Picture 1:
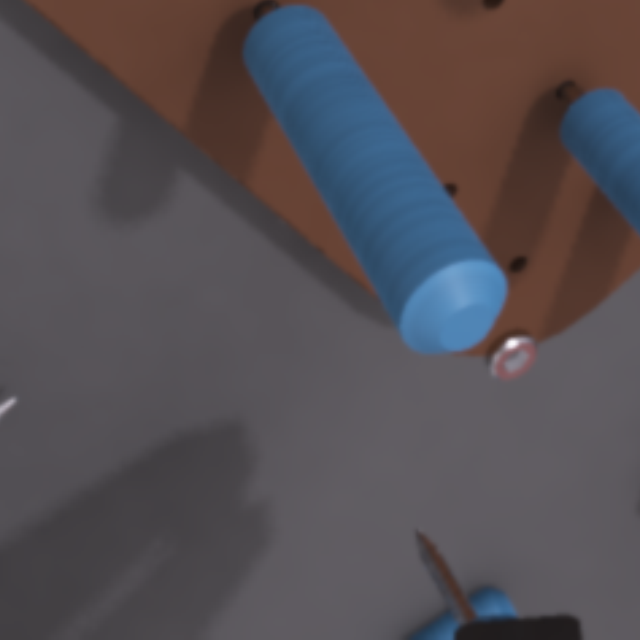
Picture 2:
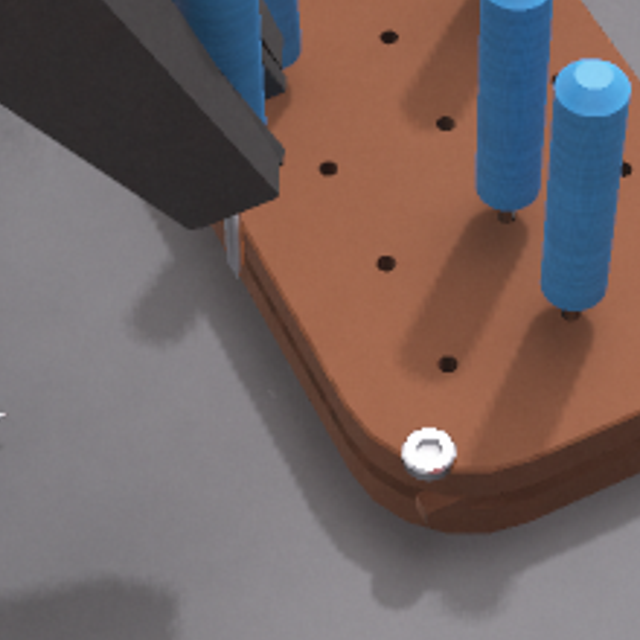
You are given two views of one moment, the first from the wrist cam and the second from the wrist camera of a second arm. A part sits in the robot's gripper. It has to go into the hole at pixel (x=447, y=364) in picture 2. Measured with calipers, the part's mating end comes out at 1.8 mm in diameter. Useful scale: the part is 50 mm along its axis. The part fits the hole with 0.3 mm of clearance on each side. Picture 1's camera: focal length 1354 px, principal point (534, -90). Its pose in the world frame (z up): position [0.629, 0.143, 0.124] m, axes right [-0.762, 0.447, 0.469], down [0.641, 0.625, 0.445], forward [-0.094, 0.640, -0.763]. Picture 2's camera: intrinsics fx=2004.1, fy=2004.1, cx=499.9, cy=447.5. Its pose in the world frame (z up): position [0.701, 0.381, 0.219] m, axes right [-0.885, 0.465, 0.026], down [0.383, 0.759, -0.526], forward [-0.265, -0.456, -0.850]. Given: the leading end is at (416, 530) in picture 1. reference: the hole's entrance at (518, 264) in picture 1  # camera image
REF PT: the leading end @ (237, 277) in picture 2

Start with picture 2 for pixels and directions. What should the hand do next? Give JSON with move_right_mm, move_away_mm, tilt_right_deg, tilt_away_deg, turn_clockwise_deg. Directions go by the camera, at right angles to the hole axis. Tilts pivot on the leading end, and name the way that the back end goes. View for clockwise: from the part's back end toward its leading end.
{"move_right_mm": 22.7, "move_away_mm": 1.9, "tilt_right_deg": -2, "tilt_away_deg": -5, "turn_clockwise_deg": 0}

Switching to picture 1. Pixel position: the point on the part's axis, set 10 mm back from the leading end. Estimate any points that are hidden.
(462, 611)

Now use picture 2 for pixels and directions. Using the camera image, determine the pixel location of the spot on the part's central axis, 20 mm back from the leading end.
(226, 140)

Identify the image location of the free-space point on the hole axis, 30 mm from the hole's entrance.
(449, 202)

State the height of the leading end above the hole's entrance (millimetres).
21.7

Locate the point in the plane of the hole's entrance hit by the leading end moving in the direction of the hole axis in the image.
(253, 390)

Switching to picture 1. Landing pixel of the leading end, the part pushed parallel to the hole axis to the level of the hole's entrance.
(335, 369)

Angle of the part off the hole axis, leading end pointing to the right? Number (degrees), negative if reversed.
-3
